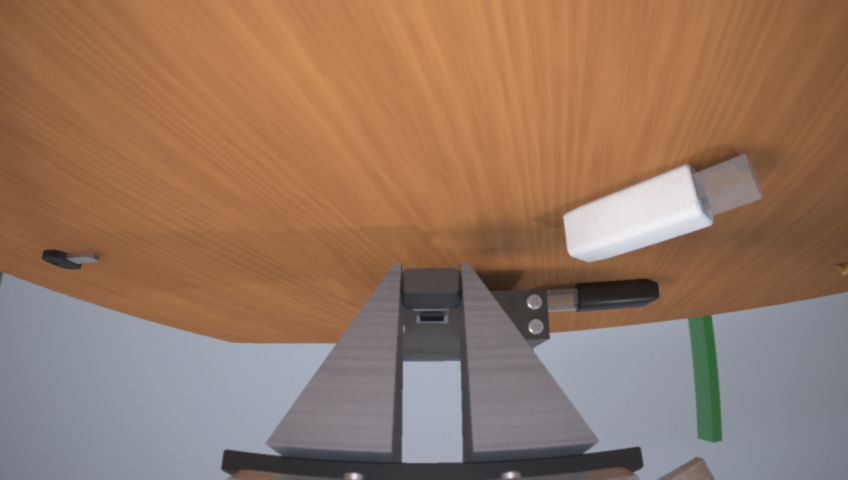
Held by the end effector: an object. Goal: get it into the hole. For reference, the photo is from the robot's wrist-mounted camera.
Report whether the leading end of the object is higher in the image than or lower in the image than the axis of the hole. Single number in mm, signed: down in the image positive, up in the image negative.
-0.3
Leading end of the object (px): [431, 304]
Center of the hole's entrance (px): [432, 316]
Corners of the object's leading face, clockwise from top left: [413, 298], [449, 297], [449, 310], [413, 311]
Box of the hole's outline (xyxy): [415, 309, 448, 323]
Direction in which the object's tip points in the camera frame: [0.02, 0.35, 0.94]
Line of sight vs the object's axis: 12°
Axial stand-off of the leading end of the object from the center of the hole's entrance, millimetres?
Unclear from nearly end-on: roughly 5 to 23 mm. A look from the side would help.
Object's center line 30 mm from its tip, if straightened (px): [431, 281]
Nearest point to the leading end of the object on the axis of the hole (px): [431, 305]
